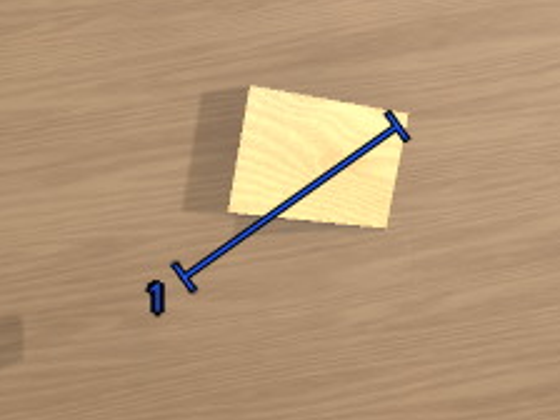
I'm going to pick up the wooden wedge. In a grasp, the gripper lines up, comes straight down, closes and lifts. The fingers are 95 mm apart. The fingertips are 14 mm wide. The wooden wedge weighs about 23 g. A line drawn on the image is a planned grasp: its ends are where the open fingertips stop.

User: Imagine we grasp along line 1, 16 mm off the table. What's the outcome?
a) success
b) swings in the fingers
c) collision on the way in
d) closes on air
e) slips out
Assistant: e
